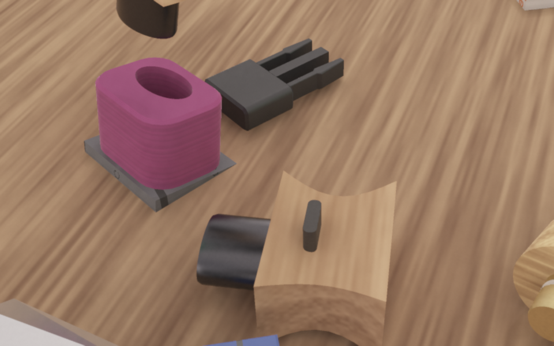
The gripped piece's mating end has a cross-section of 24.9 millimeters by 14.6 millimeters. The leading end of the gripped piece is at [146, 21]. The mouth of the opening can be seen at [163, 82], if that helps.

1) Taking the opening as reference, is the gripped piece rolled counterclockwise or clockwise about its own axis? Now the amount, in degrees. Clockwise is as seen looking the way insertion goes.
3.1° counterclockwise
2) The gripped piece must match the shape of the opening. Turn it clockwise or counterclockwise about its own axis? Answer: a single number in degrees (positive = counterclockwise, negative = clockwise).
-3.1
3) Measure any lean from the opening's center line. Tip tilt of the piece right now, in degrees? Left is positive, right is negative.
+4.3°
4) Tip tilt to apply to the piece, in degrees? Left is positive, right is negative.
-4.3°
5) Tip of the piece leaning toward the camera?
No
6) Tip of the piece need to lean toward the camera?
Yes
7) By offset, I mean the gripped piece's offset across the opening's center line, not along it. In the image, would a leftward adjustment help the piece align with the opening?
No
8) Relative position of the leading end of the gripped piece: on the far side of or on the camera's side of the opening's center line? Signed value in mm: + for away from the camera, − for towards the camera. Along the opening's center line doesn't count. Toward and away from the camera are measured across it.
-0.6
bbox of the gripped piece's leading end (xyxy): [117, 5, 175, 38]
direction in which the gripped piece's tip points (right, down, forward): [-0.16, 0.77, 0.62]
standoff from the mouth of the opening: 22.4 mm
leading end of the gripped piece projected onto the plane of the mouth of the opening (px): [148, 83]
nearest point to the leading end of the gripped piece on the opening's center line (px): [162, 20]
